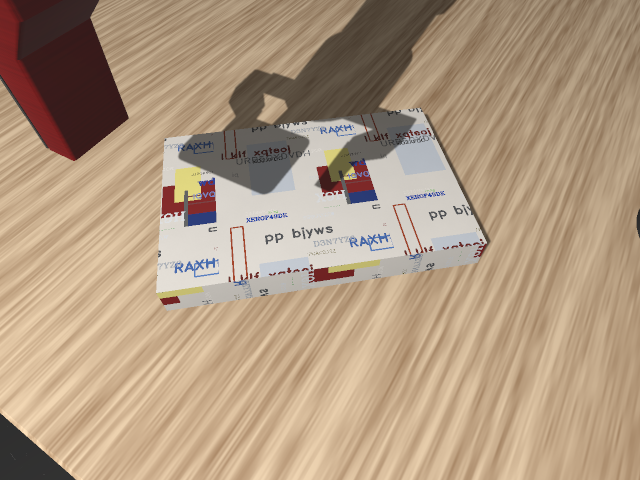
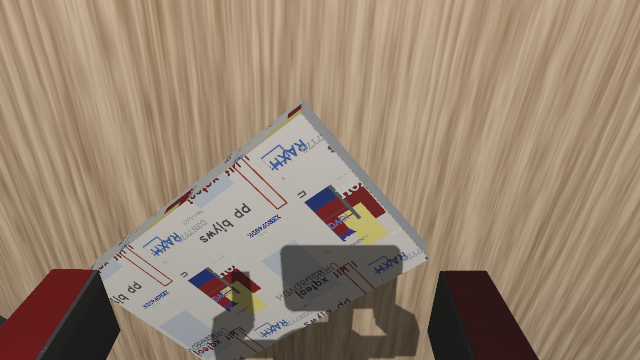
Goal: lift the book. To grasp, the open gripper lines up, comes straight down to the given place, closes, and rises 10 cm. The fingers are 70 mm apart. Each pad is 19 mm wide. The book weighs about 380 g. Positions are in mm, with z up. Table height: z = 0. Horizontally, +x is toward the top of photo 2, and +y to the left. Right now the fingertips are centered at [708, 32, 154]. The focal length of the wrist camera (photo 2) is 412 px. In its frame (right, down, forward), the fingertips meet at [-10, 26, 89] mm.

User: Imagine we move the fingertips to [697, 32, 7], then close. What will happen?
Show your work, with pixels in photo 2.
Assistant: Open fingertips: [234, 104] and [365, 104]
Their height above the table: 7 mm
Way in: clear.
The fingers overlap it by 14 mm from their tips.
They meet a corner or a slope.
That's too steep for friction to hold.
Answer: It slips out as the fingers close.

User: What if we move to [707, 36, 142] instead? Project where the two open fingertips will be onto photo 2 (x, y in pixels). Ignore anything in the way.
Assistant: [116, 265] and [404, 266]

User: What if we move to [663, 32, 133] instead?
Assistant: [176, 350] and [397, 351]
